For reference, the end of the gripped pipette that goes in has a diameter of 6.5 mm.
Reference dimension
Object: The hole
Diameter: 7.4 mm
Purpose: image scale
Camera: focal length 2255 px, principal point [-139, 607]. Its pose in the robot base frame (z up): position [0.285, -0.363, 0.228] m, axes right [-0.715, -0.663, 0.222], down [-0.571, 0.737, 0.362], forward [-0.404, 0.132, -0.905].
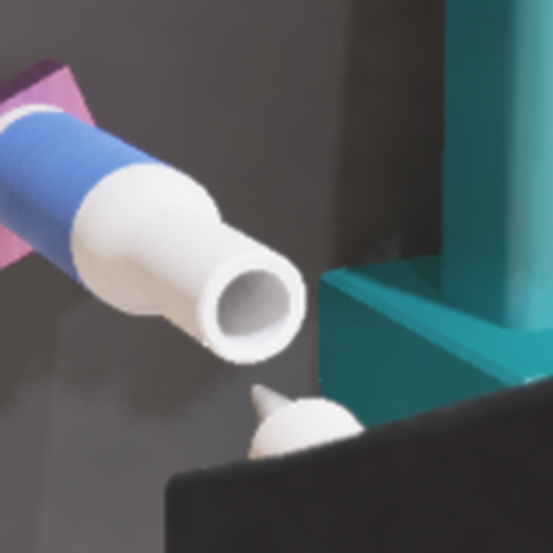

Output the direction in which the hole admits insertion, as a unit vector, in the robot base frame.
[0.00, 0.00, -1.00]

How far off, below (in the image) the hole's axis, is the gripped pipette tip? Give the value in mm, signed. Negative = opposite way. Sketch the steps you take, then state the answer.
Tip at [257, 392], hole at [253, 308]
Gap along the axis ≈ 1.7 mm
Pushed straight in, it lands at [250, 387]
Its miss has a component of 79.0 px down in the image
Scale that way ≈ 10.51 px/mm
Offset = 79.0 / 10.51 = 7.5 mm
Answer: 7.5

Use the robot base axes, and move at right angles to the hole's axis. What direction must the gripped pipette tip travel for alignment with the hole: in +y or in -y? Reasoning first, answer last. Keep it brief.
Move right ≈ -0.3 mm, along [-0.73, -0.68, 0.00]
Move down in the image ≈ -7.5 mm, along [-0.68, 0.73, 0.00]
y: -0.3 × -0.68 + -7.5 × 0.73 = -5.3 mm
Answer: -y

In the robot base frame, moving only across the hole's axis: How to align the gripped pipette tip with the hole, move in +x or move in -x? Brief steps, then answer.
Move right ≈ -0.3 mm, along [-0.73, -0.68, 0.00]
Move down in the image ≈ -7.5 mm, along [-0.68, 0.73, 0.00]
x: -0.3 × -0.73 + -7.5 × -0.68 = 5.3 mm
Answer: +x

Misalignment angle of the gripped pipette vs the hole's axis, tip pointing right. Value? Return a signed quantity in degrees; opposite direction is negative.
11

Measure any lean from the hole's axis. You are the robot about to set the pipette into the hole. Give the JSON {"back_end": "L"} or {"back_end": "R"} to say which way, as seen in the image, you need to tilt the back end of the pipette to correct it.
{"back_end": "R"}

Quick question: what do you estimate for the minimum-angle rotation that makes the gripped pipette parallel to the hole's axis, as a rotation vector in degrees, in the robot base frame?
[6, -9, 0]

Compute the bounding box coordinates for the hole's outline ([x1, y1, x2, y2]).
[215, 269, 291, 347]

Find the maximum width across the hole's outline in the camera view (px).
82 px

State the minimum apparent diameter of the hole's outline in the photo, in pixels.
72 px

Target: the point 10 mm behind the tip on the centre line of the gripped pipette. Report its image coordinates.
[280, 421]

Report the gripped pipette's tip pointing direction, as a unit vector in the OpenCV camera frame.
[-0.04, -0.35, 0.94]

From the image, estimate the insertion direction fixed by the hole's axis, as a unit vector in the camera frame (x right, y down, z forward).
[-0.22, -0.36, 0.91]

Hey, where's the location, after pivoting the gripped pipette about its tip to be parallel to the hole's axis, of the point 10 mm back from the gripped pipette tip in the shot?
[300, 423]
